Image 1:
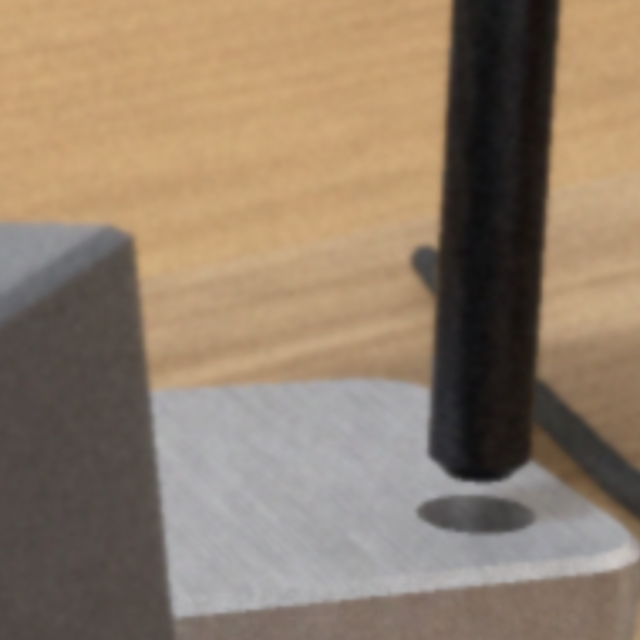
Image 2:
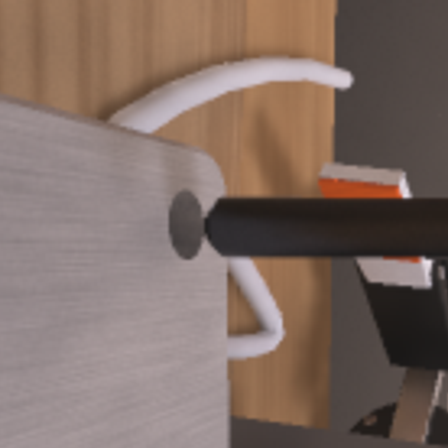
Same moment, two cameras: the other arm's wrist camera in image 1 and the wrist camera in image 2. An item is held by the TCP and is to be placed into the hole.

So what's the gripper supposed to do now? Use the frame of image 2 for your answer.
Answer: It's lined up and straight, so slide it straight in.
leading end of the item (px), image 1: (478, 472)
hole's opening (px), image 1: (476, 514)
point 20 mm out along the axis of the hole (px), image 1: (493, 277)
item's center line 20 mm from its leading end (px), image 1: (492, 233)
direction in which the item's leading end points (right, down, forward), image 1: [-0.09, 0.97, 0.21]
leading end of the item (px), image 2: (214, 227)
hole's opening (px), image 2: (187, 224)
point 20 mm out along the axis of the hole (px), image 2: (329, 225)
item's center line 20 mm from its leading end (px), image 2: (355, 227)
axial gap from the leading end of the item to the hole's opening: 3.7 mm
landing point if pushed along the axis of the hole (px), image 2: (188, 226)
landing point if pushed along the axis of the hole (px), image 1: (475, 515)

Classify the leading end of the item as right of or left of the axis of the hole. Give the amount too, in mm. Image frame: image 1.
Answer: left, 0.1 mm
